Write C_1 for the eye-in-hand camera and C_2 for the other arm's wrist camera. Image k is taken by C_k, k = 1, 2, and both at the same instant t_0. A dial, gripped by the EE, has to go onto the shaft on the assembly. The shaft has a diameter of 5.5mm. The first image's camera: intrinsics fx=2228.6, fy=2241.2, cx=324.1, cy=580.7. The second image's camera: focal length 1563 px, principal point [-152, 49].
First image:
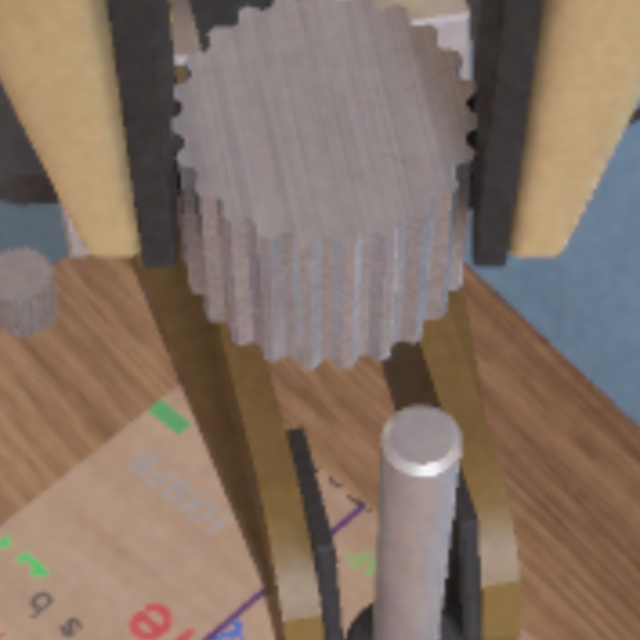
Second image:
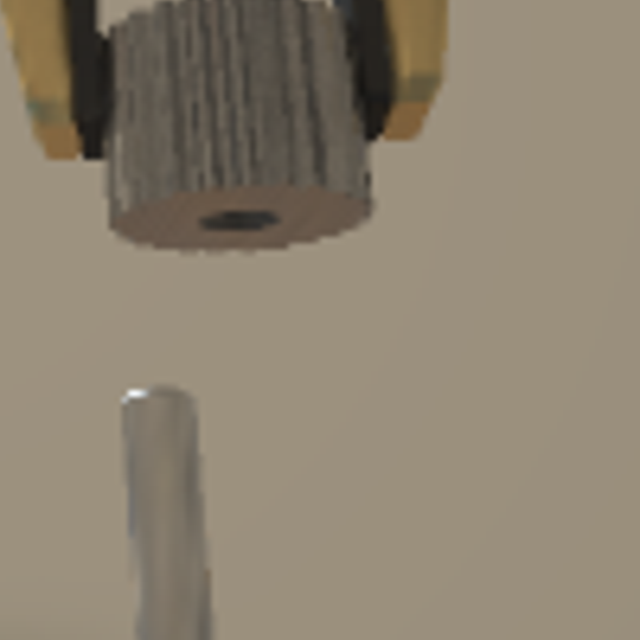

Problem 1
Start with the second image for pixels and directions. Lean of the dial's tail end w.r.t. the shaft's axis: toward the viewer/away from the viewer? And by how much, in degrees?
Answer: 0.0°
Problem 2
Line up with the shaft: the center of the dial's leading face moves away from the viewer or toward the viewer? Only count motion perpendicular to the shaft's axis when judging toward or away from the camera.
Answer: Away
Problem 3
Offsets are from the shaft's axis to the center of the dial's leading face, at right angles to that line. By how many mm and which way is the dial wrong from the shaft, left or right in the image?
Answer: 6.9 mm right
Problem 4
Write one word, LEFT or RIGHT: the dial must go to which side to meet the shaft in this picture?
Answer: LEFT
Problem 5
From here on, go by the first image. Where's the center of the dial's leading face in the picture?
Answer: [324, 246]
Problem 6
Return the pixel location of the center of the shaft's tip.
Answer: [421, 436]
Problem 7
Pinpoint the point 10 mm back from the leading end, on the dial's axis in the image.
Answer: [324, 155]
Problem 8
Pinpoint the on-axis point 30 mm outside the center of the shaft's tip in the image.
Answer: [443, 180]
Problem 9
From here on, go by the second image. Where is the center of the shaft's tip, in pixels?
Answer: [157, 392]
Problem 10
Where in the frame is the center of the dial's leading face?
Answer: [239, 221]
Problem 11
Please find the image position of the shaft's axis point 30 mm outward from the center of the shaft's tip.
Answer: [130, 22]
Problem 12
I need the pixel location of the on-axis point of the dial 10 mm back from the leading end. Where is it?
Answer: [227, 90]
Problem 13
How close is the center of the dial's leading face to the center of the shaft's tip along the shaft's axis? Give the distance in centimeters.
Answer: 1.06 cm
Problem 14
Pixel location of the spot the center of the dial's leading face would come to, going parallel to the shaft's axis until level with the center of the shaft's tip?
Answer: [253, 370]
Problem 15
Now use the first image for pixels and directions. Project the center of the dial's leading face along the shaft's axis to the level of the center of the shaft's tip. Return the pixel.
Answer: [324, 330]
